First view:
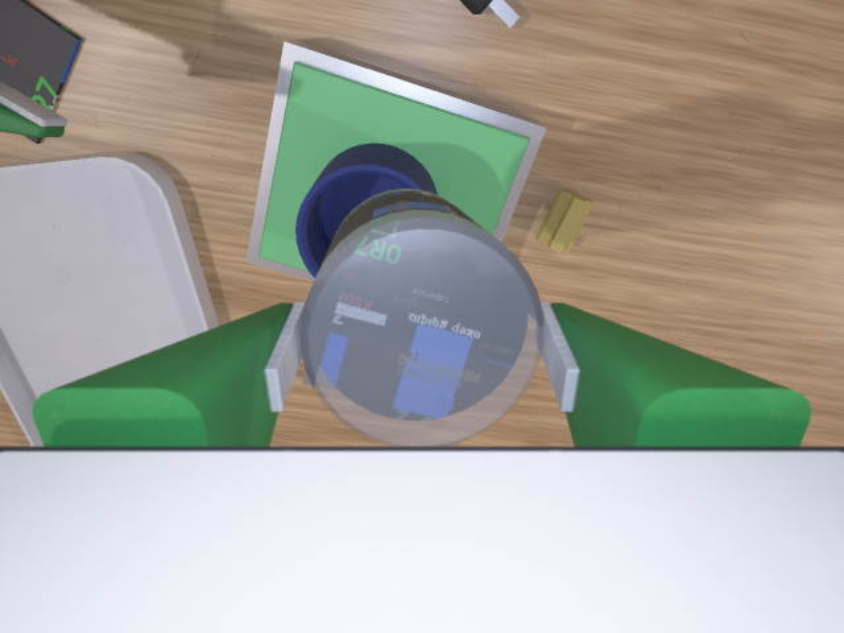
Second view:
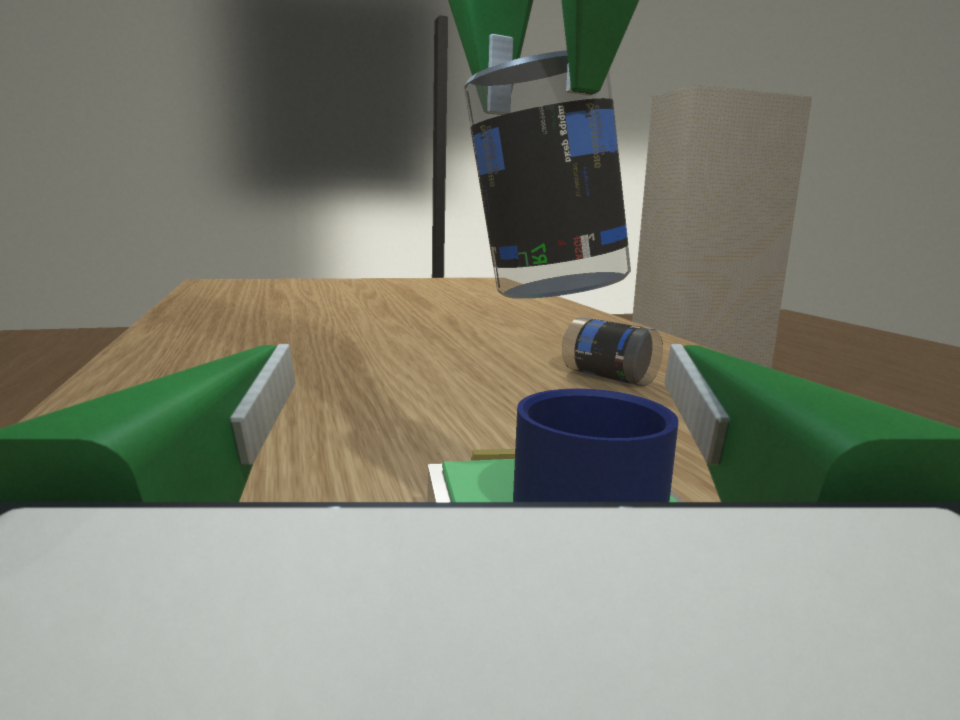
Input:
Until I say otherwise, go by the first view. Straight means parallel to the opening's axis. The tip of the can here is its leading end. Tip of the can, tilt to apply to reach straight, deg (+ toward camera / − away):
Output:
11°
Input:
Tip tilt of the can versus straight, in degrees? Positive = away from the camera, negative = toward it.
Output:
+11°
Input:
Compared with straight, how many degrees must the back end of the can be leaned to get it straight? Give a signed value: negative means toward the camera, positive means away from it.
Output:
+11°
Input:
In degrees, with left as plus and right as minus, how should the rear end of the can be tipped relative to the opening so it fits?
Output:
+3°
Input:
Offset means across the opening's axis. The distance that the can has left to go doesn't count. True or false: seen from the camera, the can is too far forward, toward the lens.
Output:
True
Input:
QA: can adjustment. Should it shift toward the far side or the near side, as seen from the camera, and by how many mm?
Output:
Far side, 10.4 mm
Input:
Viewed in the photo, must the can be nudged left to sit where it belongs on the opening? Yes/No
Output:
Yes
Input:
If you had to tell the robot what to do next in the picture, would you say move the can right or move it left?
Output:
I'd say move it left.
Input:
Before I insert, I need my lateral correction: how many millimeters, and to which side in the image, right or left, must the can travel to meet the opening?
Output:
16.0 mm, left
